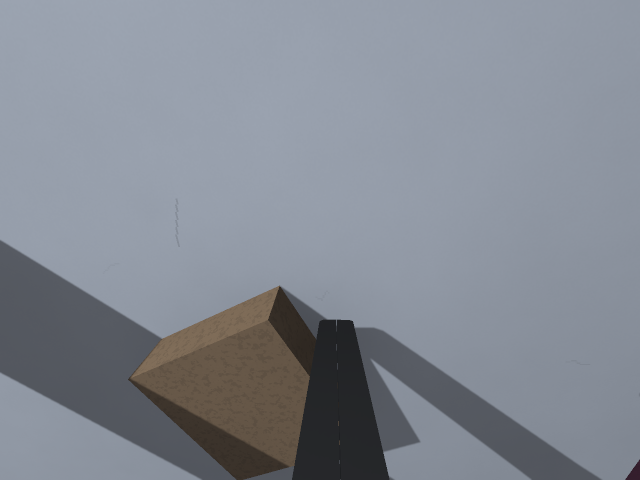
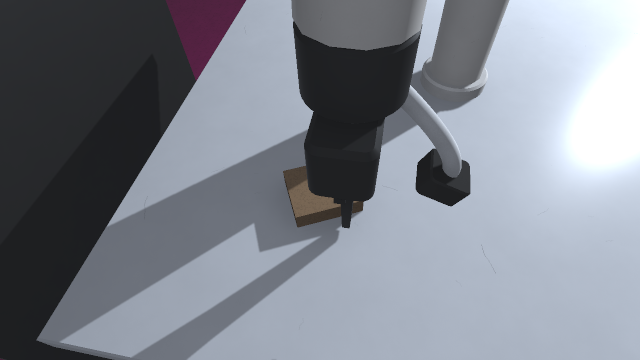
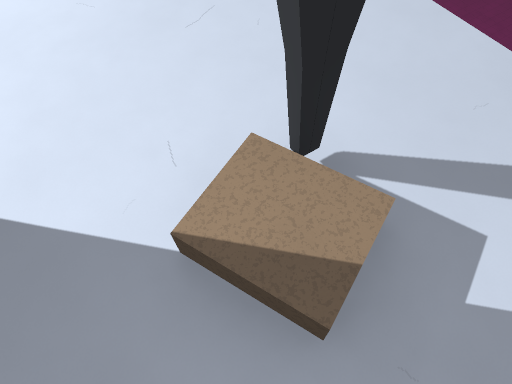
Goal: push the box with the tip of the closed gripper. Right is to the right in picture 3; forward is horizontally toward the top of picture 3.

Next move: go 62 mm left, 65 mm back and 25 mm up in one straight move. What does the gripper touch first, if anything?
The box
